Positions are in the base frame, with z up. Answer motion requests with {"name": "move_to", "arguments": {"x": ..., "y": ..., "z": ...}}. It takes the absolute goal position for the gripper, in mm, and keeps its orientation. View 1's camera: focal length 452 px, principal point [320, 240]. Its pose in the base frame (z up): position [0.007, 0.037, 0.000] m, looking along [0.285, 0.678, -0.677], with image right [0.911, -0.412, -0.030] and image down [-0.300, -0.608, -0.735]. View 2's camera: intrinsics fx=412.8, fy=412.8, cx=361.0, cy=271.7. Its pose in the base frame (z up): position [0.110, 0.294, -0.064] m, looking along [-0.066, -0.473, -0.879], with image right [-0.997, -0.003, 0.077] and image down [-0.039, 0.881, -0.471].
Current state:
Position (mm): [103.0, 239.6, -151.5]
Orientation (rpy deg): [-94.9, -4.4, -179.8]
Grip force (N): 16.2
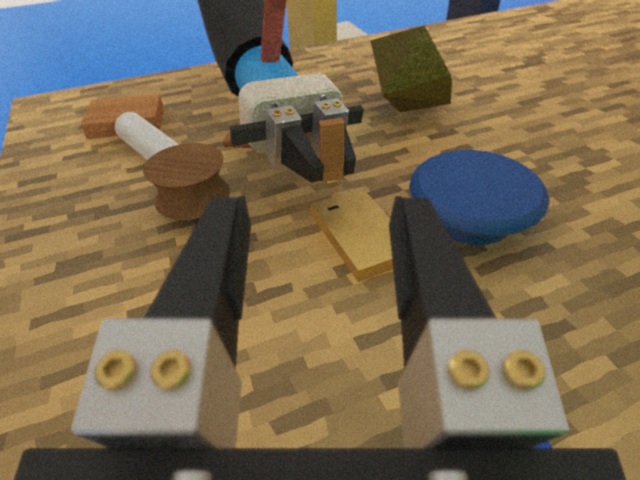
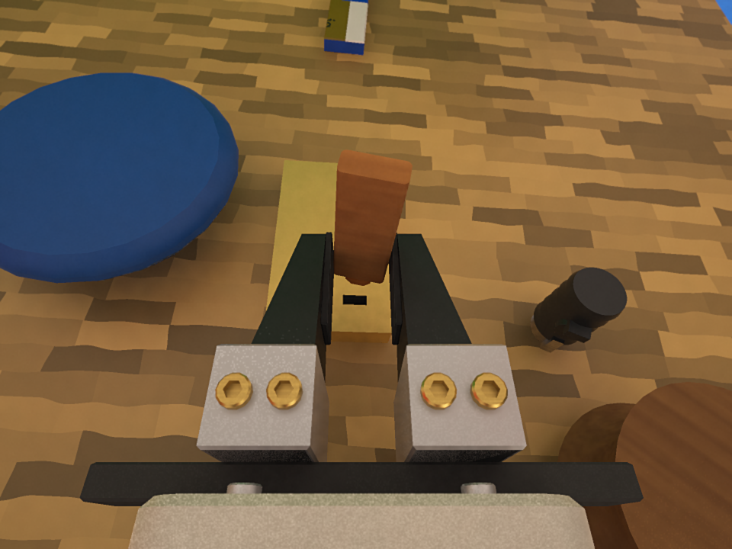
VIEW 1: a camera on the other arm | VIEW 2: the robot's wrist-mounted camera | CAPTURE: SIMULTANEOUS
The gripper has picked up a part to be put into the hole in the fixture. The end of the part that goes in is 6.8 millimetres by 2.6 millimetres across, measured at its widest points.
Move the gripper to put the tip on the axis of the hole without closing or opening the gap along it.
{"name": "move_to", "arguments": {"x": 102.9, "y": 237.9, "z": -151.5}}

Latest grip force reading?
16.2 N
